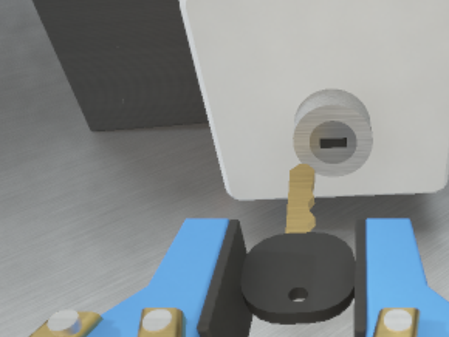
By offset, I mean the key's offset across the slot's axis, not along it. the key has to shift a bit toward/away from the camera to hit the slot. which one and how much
toward, 6.1 mm

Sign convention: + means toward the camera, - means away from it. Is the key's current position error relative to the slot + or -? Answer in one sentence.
The error is -.

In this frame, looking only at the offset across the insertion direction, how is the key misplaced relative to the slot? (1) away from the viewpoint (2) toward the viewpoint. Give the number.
1

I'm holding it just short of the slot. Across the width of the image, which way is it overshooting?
To the left.
